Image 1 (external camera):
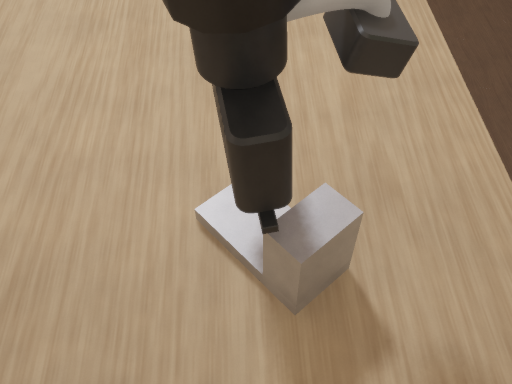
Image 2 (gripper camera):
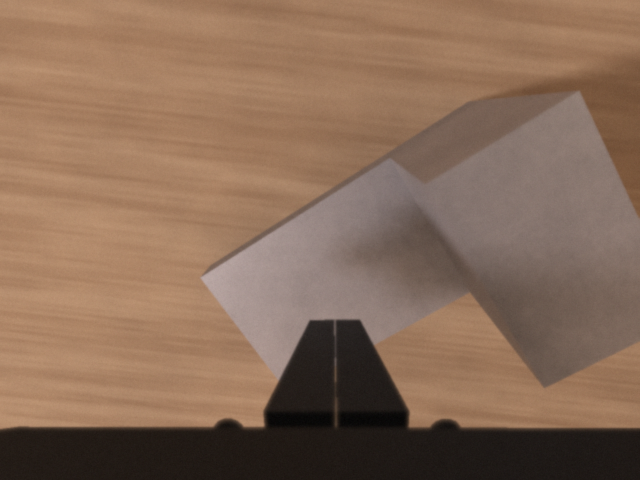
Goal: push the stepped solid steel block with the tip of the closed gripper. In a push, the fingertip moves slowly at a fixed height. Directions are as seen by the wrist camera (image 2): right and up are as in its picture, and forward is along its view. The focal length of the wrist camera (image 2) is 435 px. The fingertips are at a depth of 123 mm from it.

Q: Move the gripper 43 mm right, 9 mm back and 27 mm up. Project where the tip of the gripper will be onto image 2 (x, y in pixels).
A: [498, 230]

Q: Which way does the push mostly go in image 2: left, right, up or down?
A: right

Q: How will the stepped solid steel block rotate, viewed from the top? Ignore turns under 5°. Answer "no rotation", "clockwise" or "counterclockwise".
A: no rotation

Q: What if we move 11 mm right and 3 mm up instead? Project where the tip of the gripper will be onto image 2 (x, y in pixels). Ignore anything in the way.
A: [374, 315]

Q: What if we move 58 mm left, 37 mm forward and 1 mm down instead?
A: [174, 309]

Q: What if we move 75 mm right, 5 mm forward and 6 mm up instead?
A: [588, 301]

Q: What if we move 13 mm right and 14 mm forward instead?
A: [374, 316]
